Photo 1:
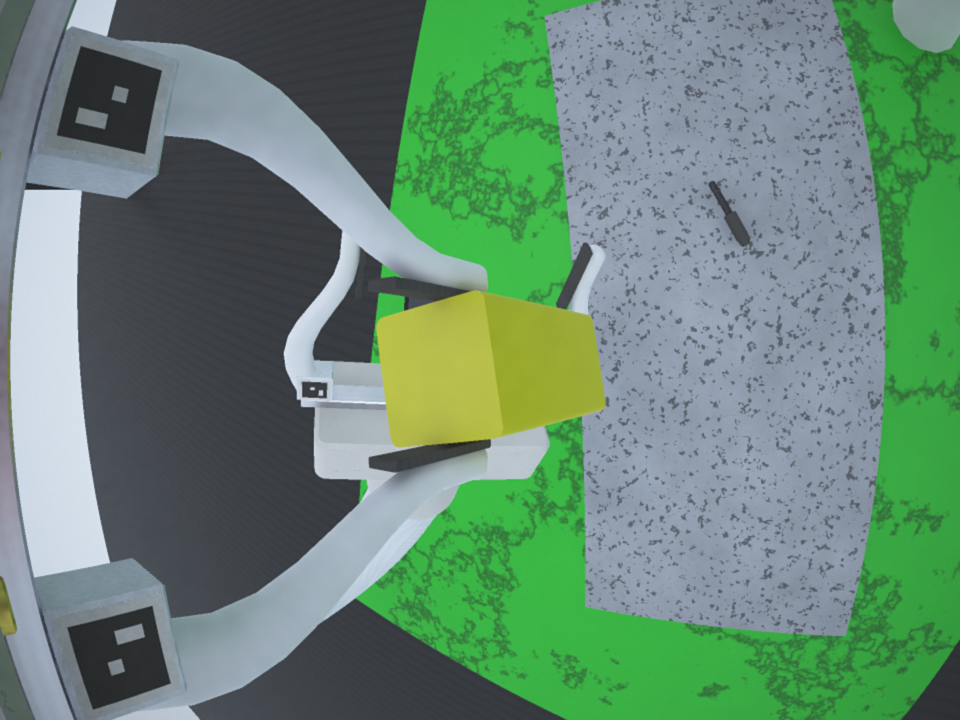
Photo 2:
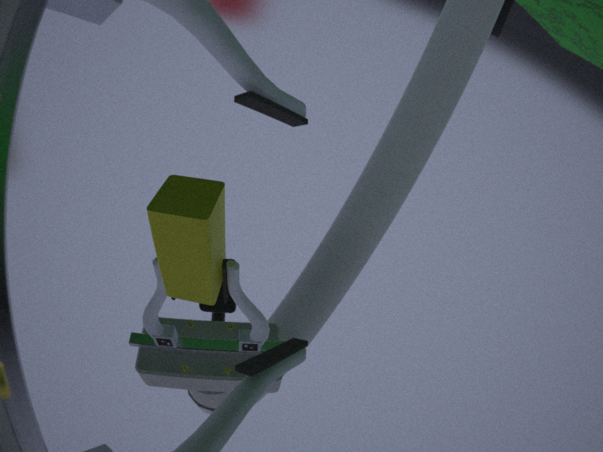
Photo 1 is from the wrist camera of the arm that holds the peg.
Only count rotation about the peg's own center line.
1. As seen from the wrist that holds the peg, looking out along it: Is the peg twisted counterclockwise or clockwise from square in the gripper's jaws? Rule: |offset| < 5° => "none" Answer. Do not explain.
Counterclockwise
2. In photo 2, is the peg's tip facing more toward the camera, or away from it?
Toward
